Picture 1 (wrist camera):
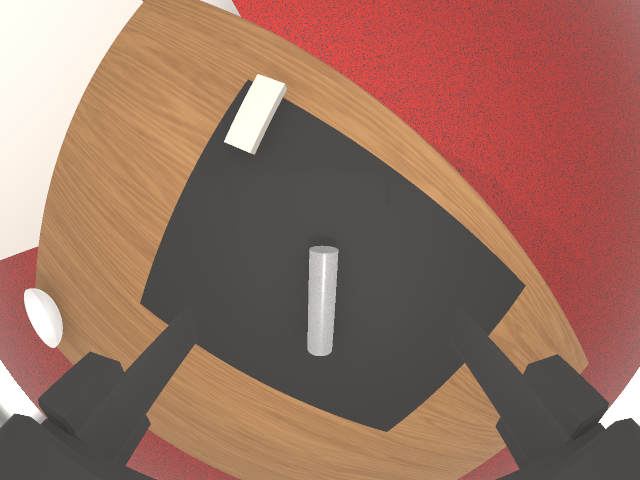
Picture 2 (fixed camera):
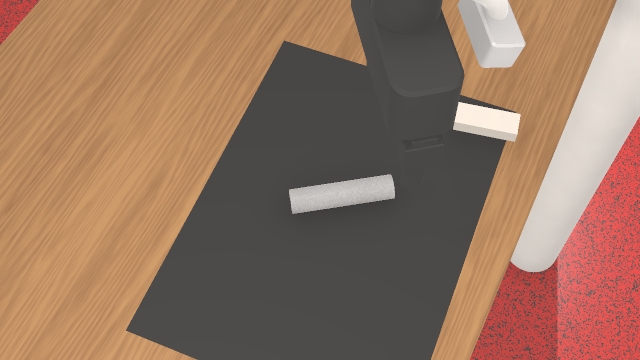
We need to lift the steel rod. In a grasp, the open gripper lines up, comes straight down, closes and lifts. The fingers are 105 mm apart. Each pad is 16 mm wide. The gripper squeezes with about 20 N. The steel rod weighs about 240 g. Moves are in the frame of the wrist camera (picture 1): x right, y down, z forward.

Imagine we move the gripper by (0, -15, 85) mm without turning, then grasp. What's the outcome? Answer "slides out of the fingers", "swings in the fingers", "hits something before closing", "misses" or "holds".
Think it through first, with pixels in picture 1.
Open fingertips: (248, 266) and (396, 267)
Their height above the table: 23 mm
Way in: clear.
Between the pads: nothing. They close 2 mm short of it.
Answer: misses

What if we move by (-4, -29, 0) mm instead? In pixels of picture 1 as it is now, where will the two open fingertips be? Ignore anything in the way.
(183, 252) and (448, 253)

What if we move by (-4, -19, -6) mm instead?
(178, 280) and (455, 282)
